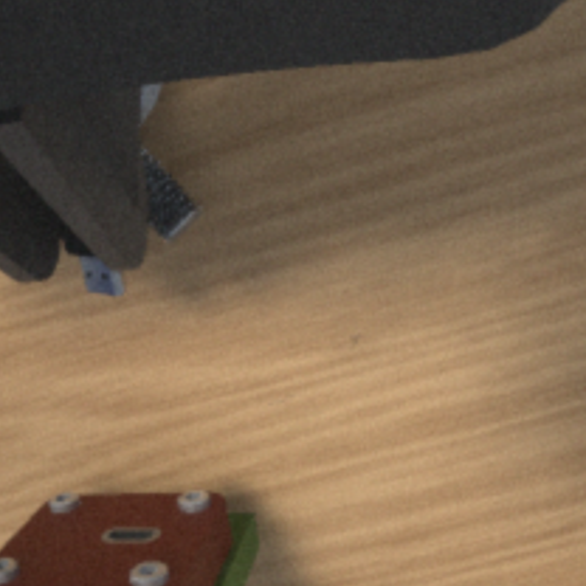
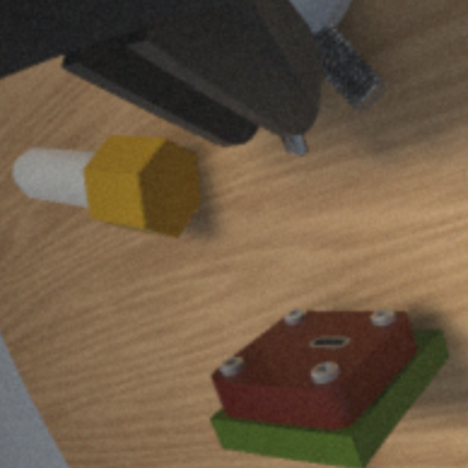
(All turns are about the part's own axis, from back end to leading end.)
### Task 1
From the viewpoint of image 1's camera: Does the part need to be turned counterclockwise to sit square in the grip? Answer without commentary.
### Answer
Yes
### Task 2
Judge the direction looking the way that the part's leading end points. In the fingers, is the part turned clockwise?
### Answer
Yes
